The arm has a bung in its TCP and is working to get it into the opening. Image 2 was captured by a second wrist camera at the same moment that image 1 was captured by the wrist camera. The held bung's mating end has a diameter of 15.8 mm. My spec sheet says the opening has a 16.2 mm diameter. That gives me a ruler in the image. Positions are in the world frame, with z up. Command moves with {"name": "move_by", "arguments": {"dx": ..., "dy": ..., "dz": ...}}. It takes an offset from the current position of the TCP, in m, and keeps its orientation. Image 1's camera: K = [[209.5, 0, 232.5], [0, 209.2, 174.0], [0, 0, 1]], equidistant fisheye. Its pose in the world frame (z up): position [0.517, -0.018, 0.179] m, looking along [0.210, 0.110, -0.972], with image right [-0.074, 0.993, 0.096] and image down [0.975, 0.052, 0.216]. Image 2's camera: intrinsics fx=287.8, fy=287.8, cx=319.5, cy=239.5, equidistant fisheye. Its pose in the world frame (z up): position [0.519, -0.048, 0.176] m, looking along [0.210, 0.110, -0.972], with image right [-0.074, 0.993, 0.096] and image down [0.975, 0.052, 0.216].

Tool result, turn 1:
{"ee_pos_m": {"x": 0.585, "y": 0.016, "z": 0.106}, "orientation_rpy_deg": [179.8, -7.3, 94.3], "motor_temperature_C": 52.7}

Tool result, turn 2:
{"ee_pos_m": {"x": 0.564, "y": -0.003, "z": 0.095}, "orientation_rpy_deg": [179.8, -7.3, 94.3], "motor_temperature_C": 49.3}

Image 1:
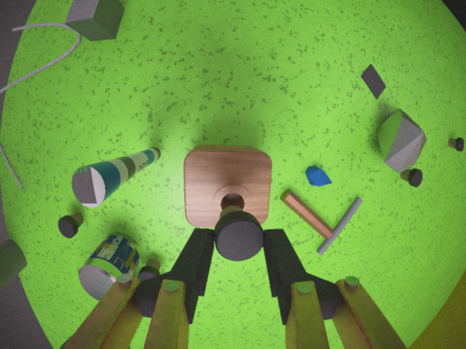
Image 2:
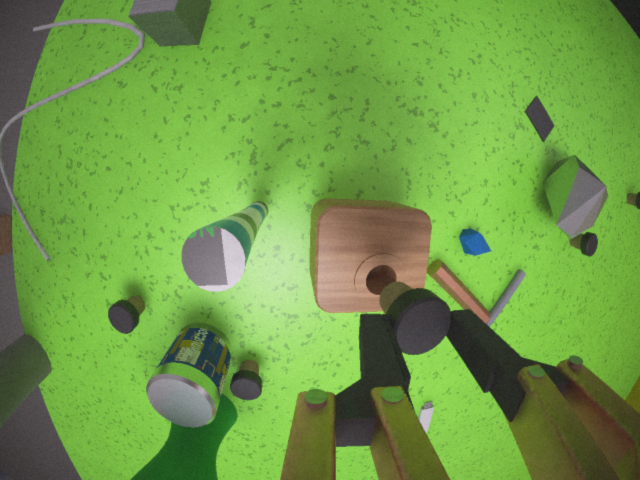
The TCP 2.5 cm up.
{"name": "move_by", "arguments": {"dx": 0.000, "dy": 0.000, "dz": 0.025}}
